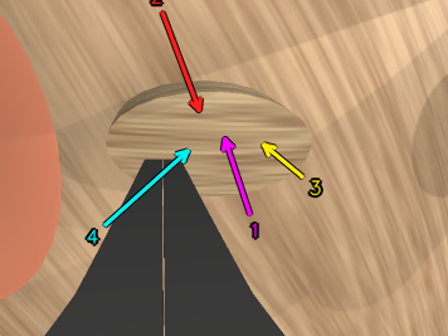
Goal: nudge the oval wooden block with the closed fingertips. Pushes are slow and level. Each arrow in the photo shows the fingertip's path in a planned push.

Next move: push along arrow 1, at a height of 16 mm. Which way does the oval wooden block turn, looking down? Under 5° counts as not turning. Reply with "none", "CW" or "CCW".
CCW
